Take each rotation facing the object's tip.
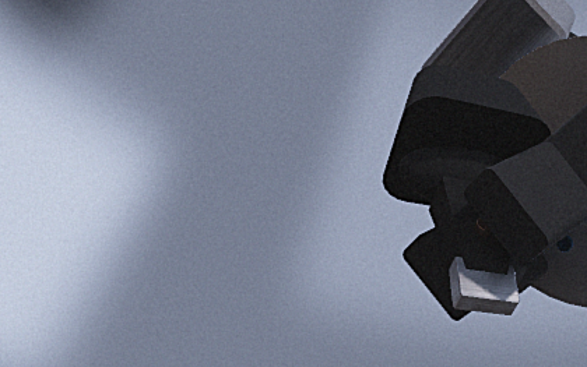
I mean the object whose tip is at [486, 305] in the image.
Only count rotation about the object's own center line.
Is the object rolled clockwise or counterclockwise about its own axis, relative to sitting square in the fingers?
Counterclockwise
